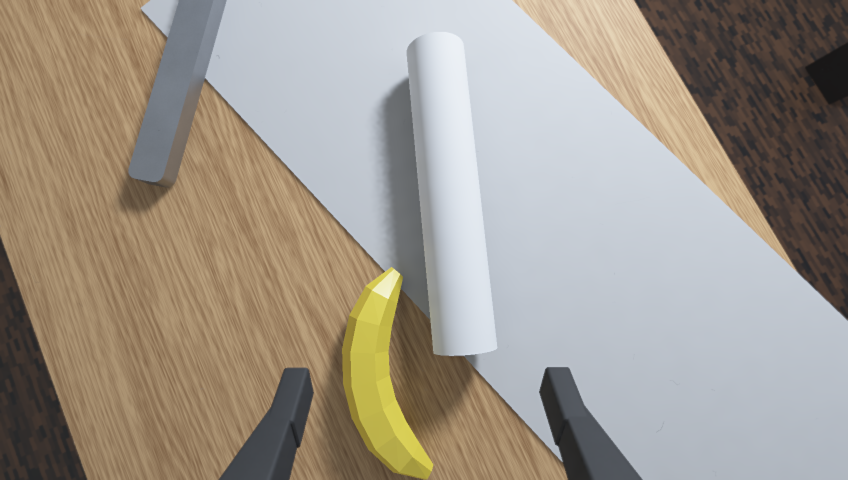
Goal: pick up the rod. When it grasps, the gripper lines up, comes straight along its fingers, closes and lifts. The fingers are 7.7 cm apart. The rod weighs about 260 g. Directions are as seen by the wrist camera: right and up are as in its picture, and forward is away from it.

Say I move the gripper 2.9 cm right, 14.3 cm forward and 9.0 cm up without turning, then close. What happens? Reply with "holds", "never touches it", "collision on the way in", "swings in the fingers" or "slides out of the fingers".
holds

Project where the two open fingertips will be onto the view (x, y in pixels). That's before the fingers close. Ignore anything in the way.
(412, 177) and (522, 178)

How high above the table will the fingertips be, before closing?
2.0 cm

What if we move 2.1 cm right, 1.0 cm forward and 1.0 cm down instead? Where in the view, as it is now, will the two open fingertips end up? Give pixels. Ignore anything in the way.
(378, 398) and (591, 396)

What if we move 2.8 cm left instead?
(227, 380) and (457, 379)

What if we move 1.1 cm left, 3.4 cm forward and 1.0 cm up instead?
(308, 328) and (492, 328)
